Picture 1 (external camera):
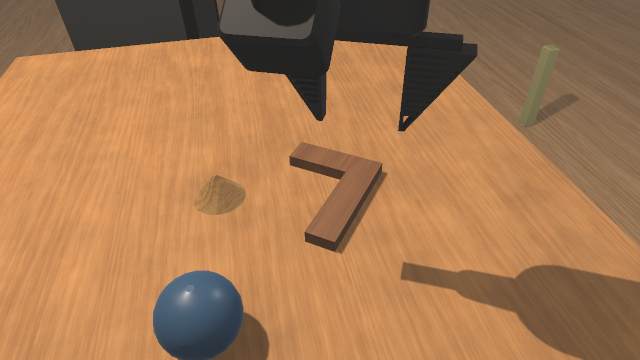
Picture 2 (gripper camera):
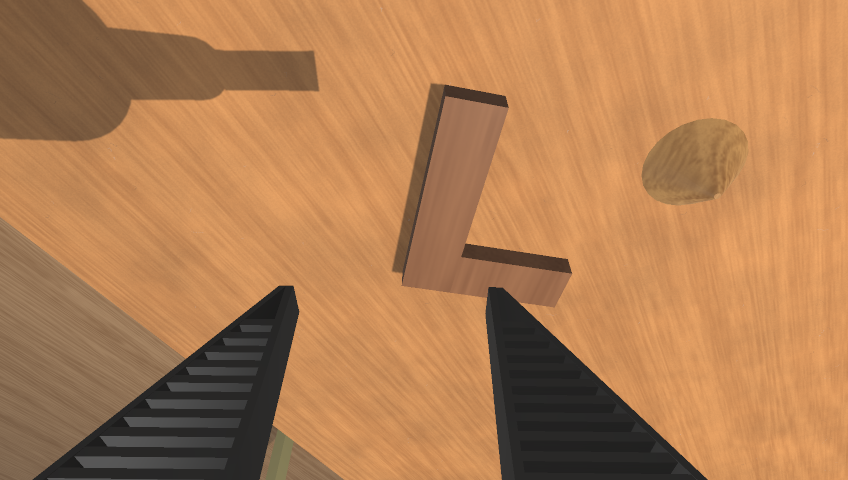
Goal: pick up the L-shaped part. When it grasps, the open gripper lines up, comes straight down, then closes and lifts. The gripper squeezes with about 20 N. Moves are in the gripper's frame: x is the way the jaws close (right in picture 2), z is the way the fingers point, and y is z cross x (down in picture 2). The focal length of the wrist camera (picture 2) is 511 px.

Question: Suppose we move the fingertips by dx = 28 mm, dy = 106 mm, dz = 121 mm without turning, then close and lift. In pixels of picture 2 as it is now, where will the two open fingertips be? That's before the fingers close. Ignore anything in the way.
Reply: (417, 273) and (502, 274)

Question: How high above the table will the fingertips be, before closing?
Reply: 5 mm

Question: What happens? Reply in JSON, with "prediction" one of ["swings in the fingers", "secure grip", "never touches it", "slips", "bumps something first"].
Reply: {"prediction": "bumps something first"}

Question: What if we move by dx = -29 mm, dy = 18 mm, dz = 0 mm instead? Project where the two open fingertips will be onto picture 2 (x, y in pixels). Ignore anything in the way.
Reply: (203, 343) and (377, 345)
